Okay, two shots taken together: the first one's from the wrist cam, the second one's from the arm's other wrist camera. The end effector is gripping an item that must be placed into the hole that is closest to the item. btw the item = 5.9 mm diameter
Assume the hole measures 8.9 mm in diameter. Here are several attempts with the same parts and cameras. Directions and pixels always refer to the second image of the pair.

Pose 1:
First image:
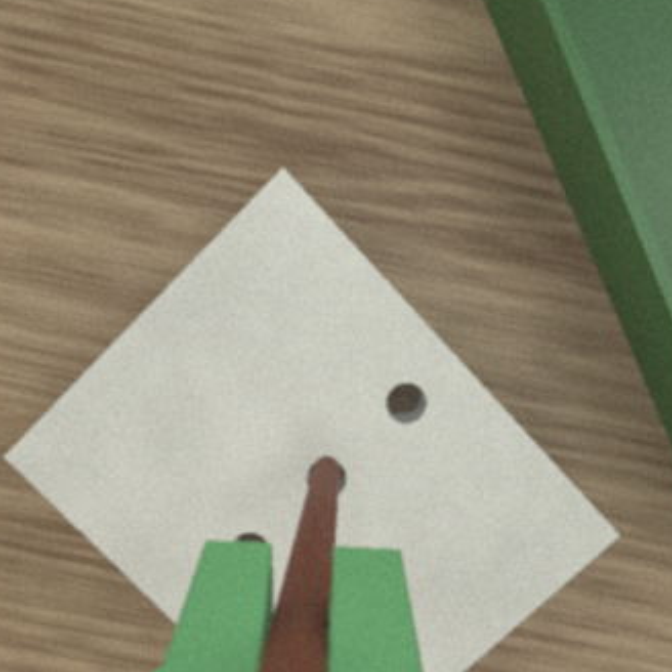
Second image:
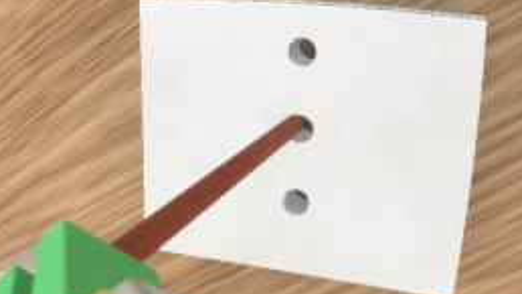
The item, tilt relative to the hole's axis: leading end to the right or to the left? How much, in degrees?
1.7° right
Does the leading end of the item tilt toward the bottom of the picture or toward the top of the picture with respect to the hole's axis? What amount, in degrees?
1.4° down
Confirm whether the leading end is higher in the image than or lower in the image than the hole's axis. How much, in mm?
1 mm higher
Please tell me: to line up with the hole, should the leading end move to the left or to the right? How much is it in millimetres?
2 mm right

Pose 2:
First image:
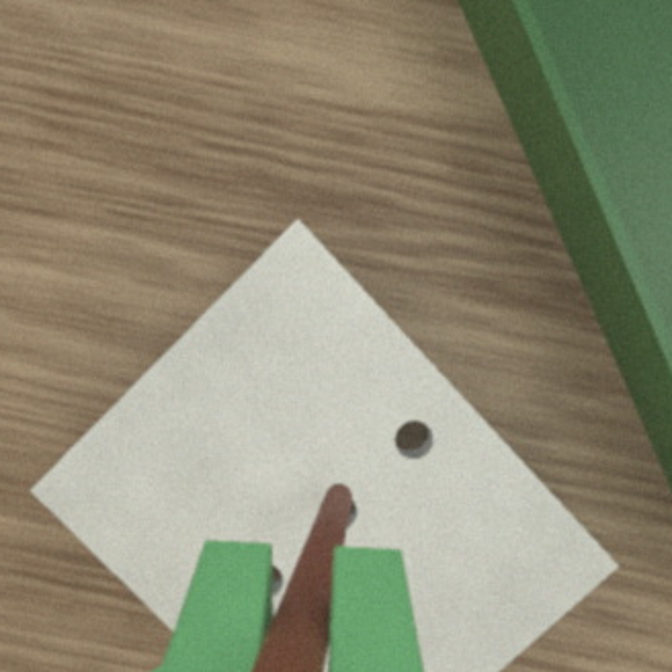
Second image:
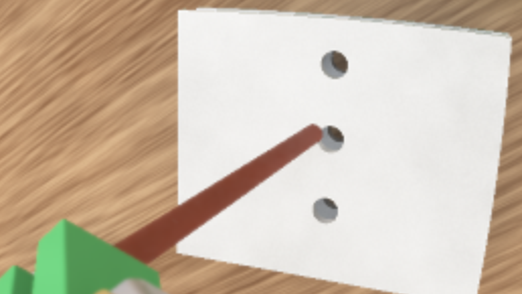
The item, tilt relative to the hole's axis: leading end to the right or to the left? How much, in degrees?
2.7° right
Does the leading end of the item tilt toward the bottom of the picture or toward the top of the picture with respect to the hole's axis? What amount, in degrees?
0.9° down
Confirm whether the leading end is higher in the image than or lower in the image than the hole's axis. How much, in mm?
4 mm higher
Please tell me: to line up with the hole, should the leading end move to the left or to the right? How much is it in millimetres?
4 mm right

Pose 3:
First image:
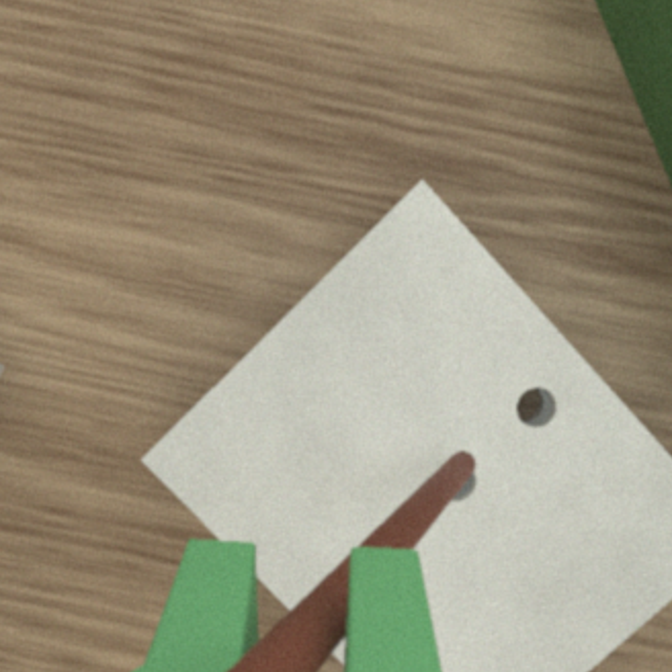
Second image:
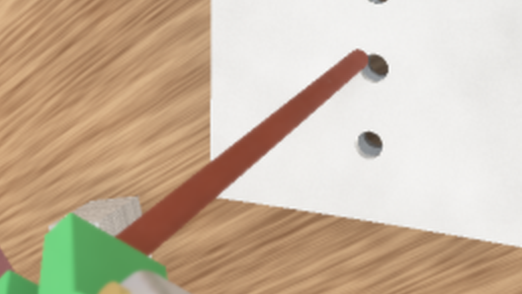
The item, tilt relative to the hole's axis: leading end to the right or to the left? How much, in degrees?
7.6° right
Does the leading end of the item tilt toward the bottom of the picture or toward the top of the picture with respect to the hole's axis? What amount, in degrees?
9.5° up
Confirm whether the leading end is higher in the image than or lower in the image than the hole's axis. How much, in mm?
3 mm higher
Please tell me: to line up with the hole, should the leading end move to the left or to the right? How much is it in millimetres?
4 mm right
